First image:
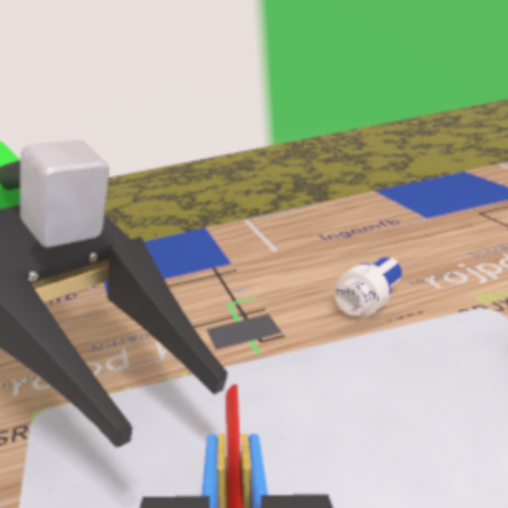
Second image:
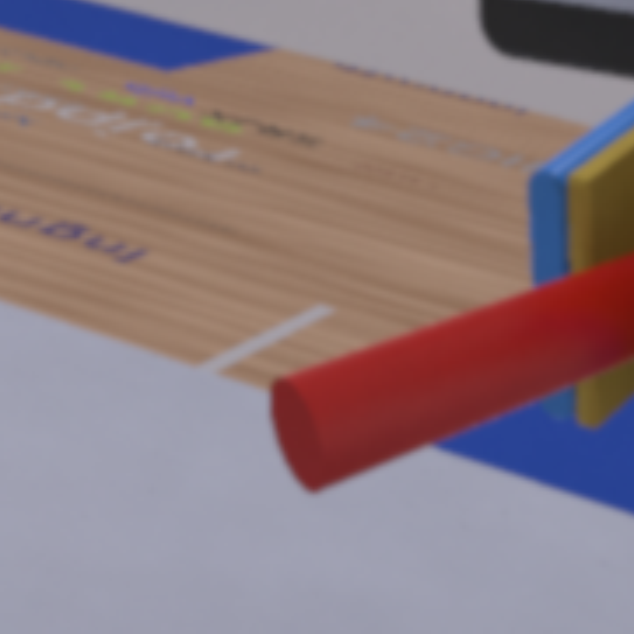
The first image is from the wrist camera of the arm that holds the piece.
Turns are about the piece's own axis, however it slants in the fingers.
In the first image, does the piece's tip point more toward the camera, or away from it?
away
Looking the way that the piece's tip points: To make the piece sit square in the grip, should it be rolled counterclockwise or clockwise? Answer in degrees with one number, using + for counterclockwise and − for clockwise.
27.7
